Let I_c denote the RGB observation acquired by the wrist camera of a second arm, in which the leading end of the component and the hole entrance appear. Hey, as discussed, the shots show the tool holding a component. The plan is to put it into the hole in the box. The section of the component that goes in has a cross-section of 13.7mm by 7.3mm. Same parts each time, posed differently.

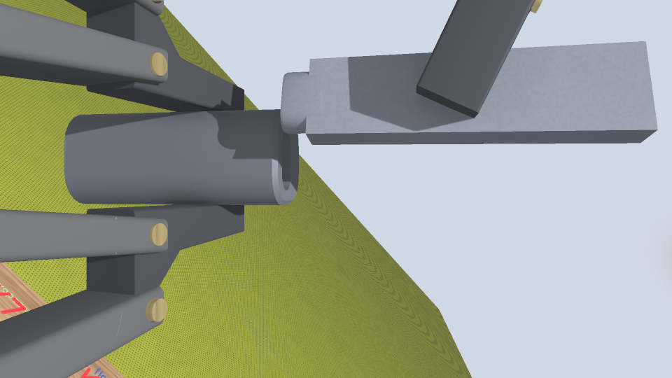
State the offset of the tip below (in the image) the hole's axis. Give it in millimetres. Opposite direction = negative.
-13.3
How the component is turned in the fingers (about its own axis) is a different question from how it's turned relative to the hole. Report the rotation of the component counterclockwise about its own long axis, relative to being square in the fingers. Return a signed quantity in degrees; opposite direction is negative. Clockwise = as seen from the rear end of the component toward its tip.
-15
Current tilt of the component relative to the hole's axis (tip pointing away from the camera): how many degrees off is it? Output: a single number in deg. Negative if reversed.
0
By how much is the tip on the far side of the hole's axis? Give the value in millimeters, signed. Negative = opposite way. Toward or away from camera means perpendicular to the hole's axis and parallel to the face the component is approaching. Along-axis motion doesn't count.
-13.5
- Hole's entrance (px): (286, 160)

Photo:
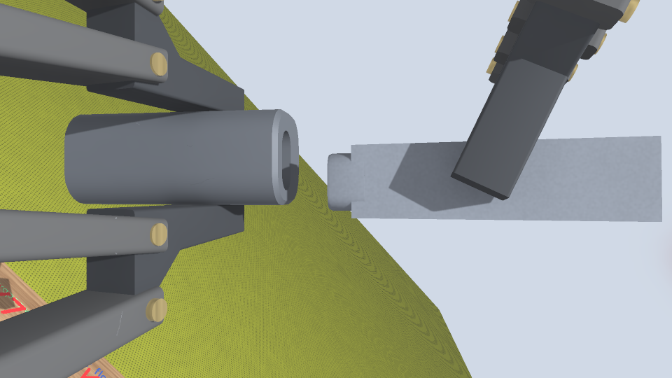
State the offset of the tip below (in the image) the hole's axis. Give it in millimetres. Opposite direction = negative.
5.3
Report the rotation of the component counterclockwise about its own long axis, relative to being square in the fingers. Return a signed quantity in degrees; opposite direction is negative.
5
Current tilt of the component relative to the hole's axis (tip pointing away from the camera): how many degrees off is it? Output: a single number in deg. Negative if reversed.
0
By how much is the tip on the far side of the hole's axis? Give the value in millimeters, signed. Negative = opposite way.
-2.7
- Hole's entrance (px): (286, 160)

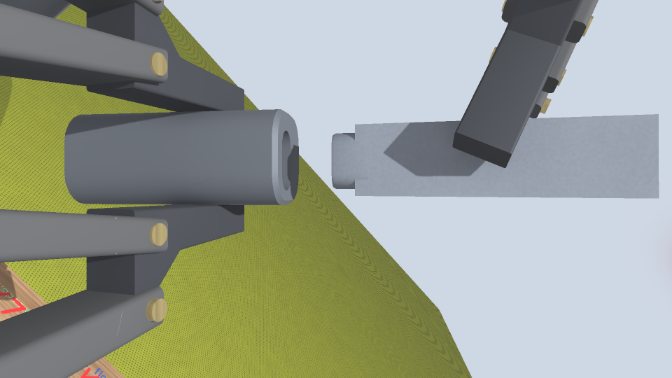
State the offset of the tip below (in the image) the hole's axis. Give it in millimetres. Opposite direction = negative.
0.3
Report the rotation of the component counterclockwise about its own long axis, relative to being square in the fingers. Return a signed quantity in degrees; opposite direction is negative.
21
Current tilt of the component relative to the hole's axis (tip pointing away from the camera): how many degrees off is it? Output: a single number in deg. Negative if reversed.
0
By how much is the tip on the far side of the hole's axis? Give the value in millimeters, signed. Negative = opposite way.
0.3
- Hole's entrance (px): (286, 160)

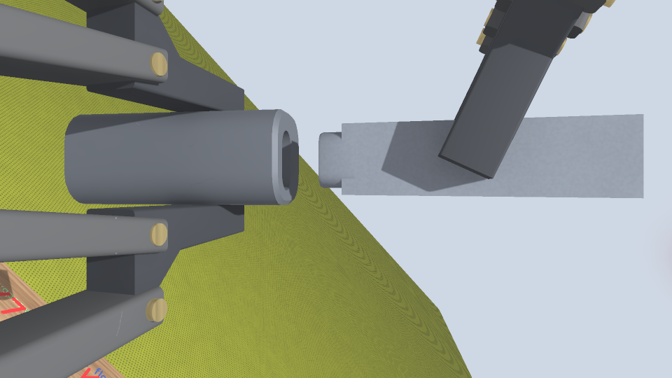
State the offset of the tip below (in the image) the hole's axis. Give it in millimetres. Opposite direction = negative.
0.0
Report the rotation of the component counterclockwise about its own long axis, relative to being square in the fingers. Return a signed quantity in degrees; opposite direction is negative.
0
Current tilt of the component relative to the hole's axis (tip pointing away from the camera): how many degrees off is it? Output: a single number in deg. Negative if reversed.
0
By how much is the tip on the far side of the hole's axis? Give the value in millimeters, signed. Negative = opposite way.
0.0
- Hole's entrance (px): (286, 160)

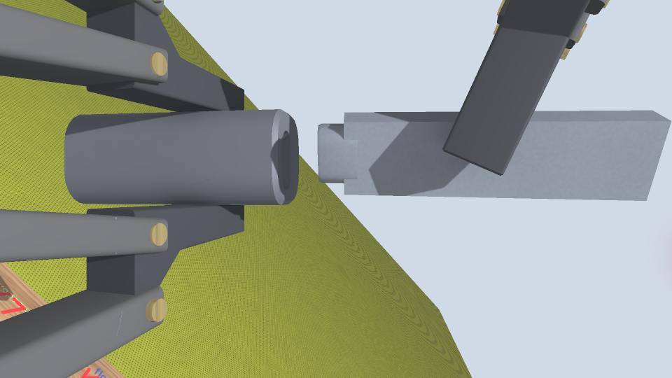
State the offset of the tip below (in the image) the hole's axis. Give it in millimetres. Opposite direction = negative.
-1.5
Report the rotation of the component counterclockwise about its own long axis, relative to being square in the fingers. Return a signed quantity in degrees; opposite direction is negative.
27
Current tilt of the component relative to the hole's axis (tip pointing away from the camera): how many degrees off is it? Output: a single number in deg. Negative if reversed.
-6
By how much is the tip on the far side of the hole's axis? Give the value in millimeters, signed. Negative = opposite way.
-11.3
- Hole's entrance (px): (286, 160)
